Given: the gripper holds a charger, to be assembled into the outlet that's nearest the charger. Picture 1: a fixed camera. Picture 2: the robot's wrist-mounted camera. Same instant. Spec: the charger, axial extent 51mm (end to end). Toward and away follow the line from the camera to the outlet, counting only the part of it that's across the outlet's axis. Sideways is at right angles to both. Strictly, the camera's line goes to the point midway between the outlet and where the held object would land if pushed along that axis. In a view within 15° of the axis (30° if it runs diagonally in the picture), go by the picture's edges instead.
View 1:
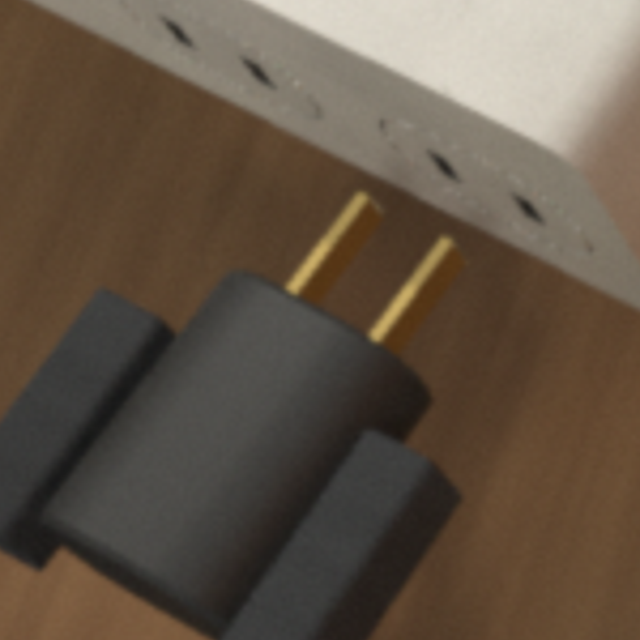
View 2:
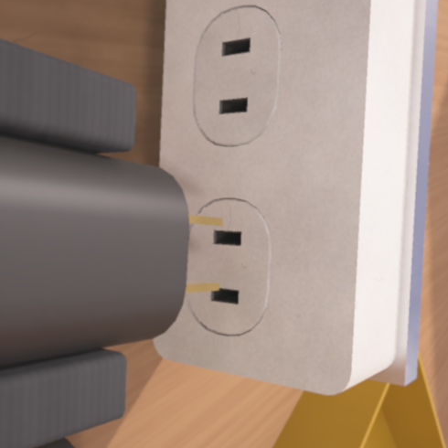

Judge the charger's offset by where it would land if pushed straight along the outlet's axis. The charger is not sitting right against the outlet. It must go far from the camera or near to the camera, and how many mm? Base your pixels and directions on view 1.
Far from the camera, by 1.7 mm.

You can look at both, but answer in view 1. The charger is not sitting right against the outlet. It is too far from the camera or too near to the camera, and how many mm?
Too near to the camera, by 1.7 mm.

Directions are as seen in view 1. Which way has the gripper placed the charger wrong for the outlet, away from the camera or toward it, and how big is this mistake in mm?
Toward the camera, 1.7 mm.

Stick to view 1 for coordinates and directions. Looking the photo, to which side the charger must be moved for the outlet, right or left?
Right

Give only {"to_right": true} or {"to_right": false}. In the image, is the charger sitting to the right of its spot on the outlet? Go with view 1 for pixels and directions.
{"to_right": false}

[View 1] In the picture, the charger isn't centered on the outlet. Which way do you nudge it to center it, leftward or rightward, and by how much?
Rightward, 4.5 mm

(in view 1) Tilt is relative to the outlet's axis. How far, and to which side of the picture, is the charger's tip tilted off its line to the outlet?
1.6° to the right
